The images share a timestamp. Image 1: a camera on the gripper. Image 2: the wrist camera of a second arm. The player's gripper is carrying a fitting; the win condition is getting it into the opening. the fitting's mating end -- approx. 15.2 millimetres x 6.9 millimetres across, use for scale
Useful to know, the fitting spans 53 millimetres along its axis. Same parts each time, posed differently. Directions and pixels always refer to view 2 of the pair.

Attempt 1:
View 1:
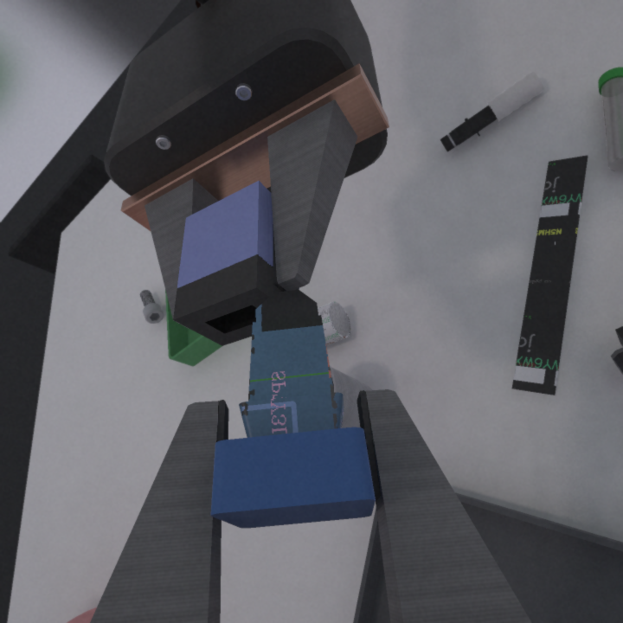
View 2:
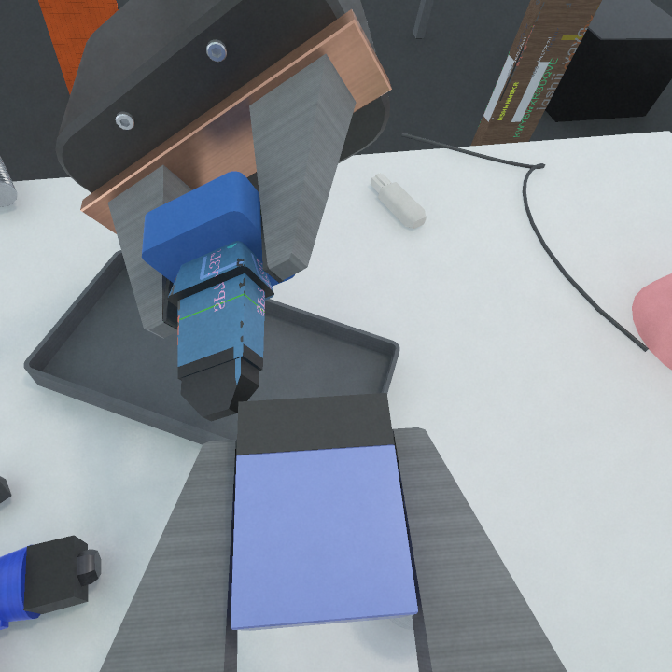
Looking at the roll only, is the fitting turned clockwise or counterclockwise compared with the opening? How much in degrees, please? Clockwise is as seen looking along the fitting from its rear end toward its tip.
Clockwise, 26 degrees
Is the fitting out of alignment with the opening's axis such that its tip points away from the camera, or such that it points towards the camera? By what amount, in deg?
0 degrees
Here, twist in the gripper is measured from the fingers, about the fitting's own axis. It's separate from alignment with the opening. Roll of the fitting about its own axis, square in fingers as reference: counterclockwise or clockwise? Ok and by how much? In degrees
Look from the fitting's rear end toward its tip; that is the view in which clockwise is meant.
Counterclockwise, 6 degrees
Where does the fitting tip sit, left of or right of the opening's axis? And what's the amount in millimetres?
Left, 19.8 mm
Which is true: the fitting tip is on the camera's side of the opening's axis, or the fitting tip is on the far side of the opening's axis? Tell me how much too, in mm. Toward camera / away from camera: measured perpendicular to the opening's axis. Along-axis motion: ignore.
Camera's side, 1.9 mm
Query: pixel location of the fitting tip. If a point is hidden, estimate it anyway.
(219, 415)
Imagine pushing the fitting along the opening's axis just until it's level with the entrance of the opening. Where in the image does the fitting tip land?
(219, 416)
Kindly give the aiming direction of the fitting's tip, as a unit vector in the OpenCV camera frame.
[0.11, 0.84, -0.52]

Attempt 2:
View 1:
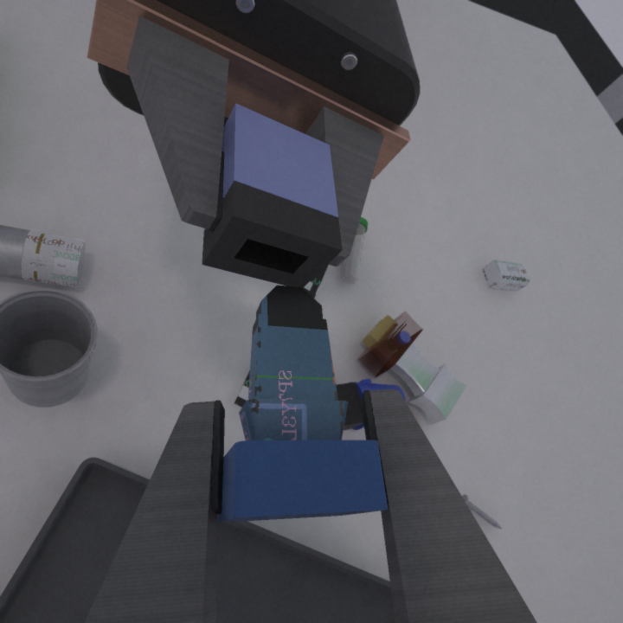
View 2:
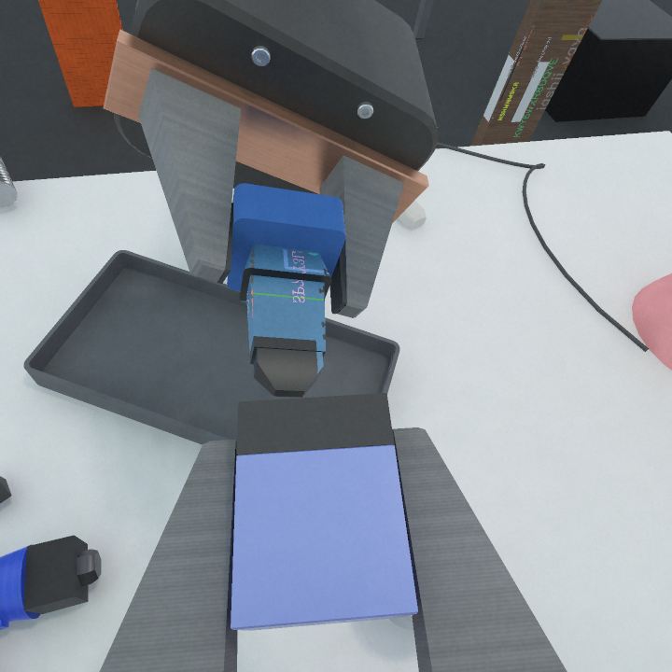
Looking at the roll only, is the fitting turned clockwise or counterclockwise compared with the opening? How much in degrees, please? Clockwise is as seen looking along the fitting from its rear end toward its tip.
Counterclockwise, 14 degrees
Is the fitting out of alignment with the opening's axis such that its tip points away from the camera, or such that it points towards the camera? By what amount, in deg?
Towards, 2 degrees
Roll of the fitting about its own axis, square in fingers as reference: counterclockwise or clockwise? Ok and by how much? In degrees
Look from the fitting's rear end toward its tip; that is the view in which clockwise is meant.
Clockwise, 16 degrees
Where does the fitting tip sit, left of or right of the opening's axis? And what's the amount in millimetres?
Left, 5.3 mm
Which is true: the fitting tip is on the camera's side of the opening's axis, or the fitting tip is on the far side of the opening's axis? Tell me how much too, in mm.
Far side, 2.1 mm
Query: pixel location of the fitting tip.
(289, 393)
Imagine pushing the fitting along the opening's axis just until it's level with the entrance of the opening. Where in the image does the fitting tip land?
(289, 422)
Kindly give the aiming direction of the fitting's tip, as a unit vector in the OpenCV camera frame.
[0.09, 0.82, -0.56]

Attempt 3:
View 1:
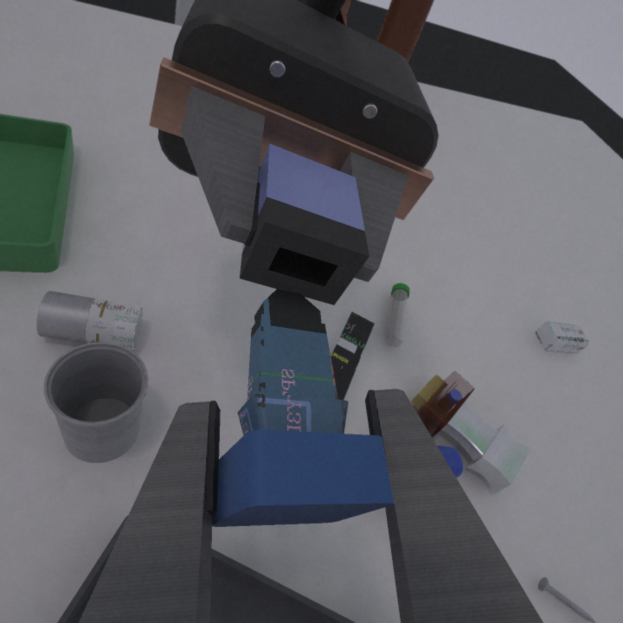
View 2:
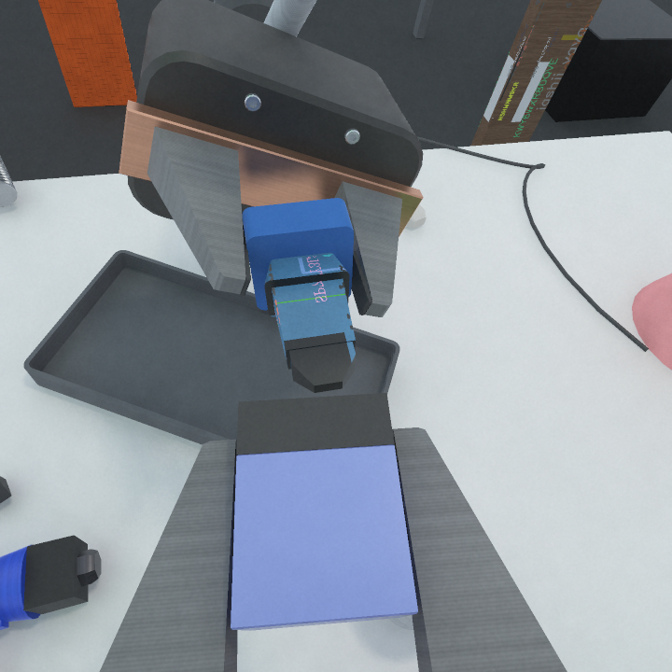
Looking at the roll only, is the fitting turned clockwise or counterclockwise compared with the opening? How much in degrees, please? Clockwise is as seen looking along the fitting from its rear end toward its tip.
0 degrees
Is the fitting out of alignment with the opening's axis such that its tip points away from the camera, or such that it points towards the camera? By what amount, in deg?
Towards, 8 degrees
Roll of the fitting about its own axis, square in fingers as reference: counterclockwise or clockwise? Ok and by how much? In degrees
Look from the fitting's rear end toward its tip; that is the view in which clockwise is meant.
Clockwise, 23 degrees
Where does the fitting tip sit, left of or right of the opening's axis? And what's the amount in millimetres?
Right, 3.5 mm
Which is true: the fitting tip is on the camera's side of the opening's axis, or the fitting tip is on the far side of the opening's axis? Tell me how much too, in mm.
Far side, 3.1 mm
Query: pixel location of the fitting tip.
(328, 387)
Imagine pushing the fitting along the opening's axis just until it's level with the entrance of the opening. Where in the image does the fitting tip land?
(330, 421)
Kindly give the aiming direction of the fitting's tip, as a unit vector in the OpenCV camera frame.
[0.19, 0.75, -0.63]

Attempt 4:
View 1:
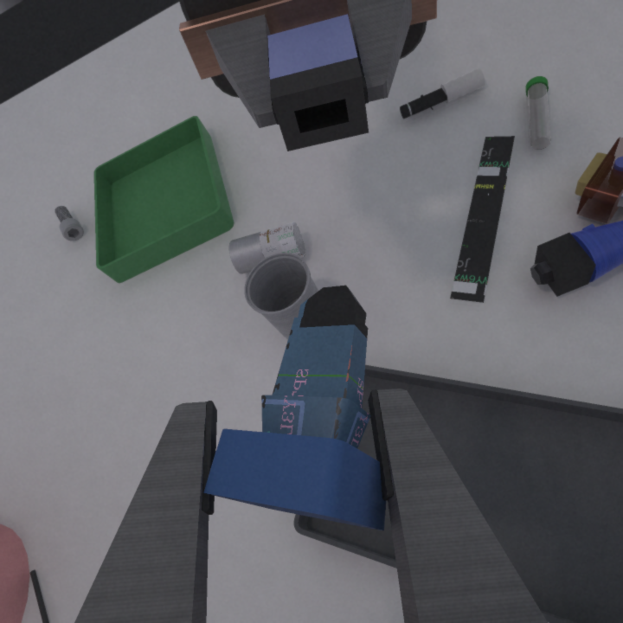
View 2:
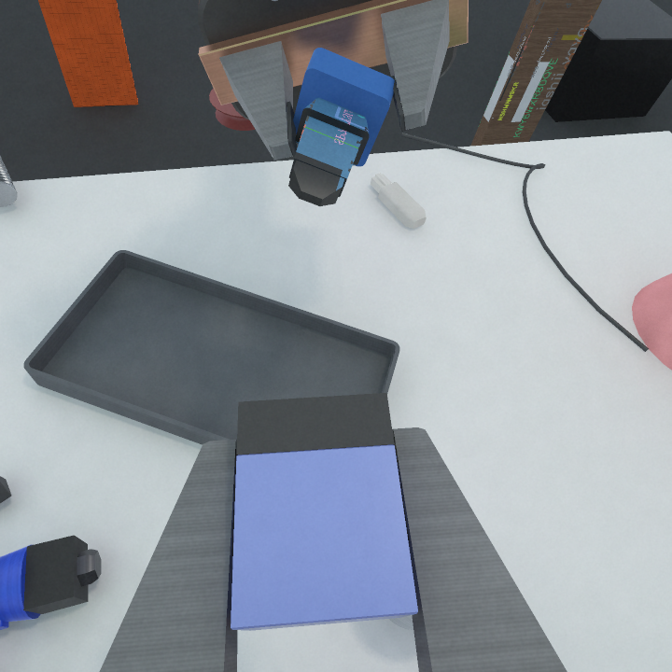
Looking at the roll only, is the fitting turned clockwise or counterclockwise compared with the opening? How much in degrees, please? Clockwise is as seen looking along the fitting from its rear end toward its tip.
Counterclockwise, 16 degrees
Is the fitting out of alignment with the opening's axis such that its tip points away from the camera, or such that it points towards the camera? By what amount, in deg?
Towards, 3 degrees
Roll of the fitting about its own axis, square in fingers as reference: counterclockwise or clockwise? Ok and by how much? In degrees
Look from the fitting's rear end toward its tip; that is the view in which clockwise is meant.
Counterclockwise, 30 degrees
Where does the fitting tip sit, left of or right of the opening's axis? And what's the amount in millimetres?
Right, 2.4 mm
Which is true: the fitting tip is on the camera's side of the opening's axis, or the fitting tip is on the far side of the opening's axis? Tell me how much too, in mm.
Far side, 1.1 mm
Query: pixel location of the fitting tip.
(310, 198)
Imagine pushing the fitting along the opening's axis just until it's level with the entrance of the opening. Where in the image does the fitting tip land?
(325, 418)
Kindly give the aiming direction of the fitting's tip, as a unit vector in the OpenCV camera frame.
[-0.20, 0.81, -0.55]

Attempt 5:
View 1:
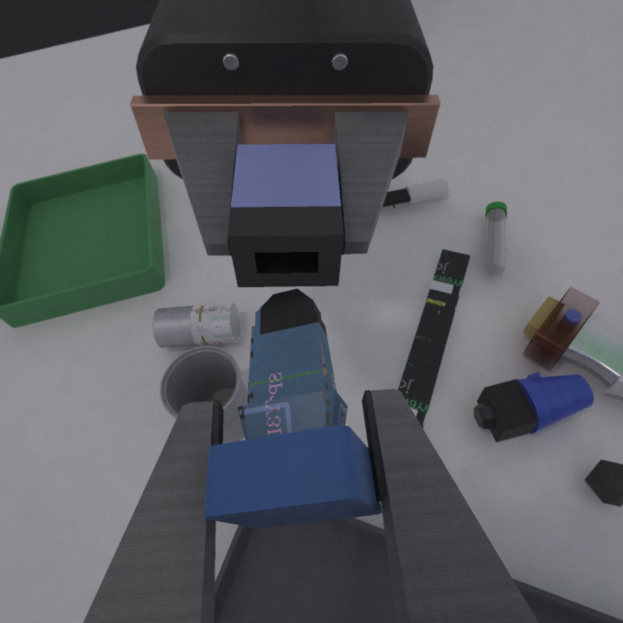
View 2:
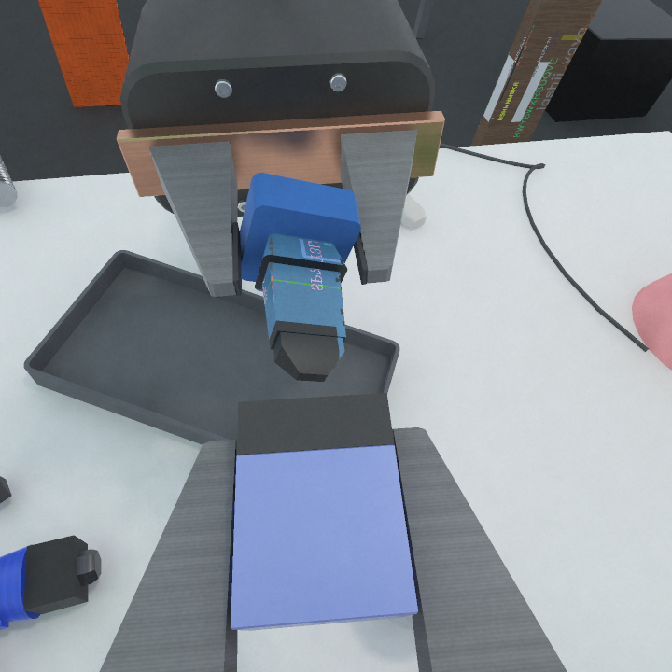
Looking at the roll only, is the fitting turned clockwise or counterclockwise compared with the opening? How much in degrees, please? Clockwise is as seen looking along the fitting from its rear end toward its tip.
Counterclockwise, 18 degrees
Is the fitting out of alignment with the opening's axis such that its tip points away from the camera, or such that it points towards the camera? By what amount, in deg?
Towards, 4 degrees
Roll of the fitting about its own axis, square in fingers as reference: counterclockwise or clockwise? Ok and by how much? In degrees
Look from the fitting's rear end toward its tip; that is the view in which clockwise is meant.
Counterclockwise, 18 degrees
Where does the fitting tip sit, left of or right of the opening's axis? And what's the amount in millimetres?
0.0 mm
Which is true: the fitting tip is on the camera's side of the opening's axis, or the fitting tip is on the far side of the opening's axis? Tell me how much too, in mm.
Far side, 0.8 mm
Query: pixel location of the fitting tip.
(312, 377)
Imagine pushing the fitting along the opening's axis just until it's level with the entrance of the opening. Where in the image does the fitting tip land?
(314, 419)
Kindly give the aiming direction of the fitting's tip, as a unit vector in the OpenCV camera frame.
[0.13, 0.81, -0.58]
